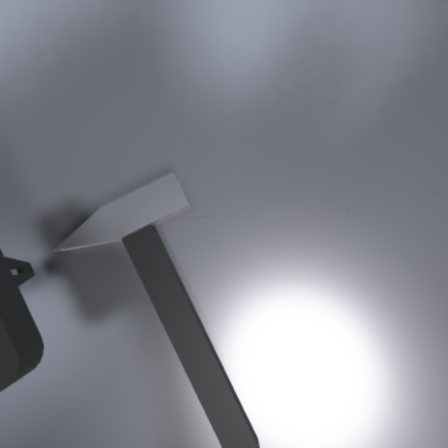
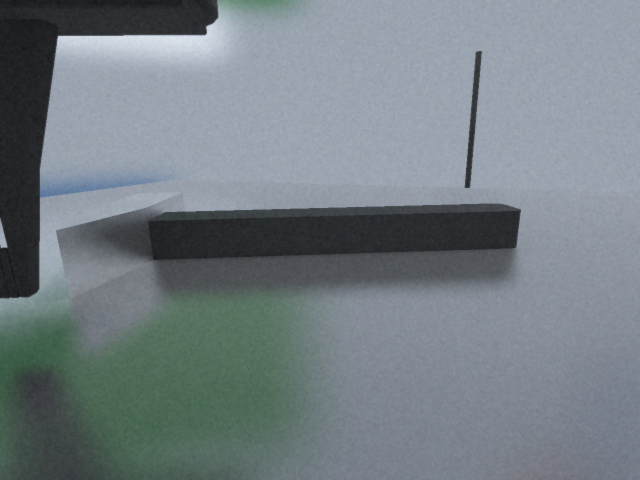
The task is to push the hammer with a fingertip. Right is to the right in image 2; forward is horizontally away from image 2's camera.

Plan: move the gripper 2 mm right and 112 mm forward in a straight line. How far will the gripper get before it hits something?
About 25 mm
